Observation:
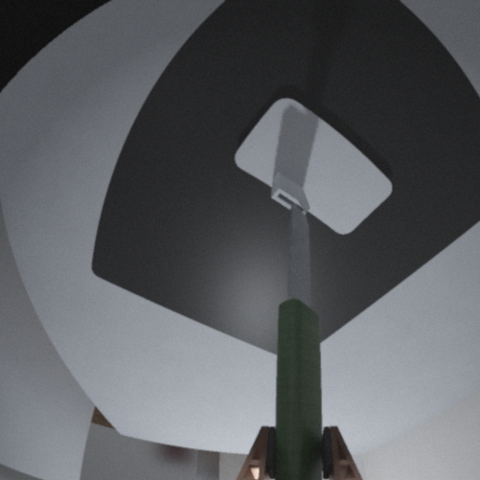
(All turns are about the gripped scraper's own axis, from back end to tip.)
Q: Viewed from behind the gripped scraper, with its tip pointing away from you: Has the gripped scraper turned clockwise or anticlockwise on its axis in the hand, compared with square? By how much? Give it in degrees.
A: 32° anticlockwise

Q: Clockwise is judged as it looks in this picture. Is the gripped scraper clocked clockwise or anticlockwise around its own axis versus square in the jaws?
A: anticlockwise

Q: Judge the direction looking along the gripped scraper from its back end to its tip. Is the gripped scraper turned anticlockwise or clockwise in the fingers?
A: anticlockwise

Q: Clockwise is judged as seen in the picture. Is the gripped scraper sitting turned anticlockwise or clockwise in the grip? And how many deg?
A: 32° anticlockwise
